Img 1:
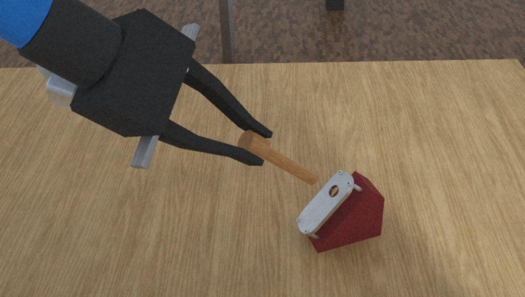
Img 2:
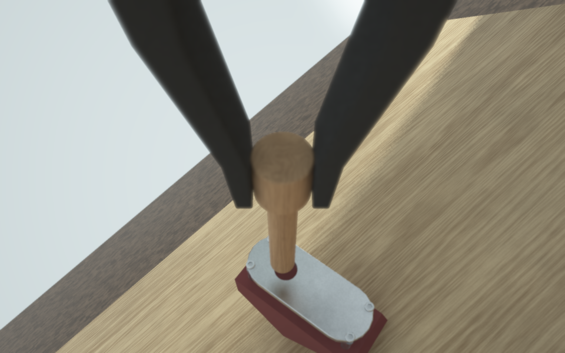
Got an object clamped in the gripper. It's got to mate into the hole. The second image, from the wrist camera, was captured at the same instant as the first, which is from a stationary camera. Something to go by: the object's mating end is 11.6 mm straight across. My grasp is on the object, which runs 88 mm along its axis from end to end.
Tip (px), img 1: (313, 179)
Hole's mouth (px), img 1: (333, 191)
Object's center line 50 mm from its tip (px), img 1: (276, 158)
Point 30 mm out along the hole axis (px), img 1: (312, 179)
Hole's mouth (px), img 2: (285, 269)
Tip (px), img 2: (282, 261)
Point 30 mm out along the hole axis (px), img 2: (286, 247)
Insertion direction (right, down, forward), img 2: [0.00, 0.51, 0.86]
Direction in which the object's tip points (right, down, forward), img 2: [0.00, 0.53, 0.85]
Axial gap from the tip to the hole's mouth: 25.1 mm
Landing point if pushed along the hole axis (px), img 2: (282, 278)
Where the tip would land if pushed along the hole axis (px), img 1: (330, 189)
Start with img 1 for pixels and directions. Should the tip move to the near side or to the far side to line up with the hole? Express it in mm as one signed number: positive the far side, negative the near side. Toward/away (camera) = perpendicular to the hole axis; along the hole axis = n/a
-5.2
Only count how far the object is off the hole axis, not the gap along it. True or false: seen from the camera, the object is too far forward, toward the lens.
False
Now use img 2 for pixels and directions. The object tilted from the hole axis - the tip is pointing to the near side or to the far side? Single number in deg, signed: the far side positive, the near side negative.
-1
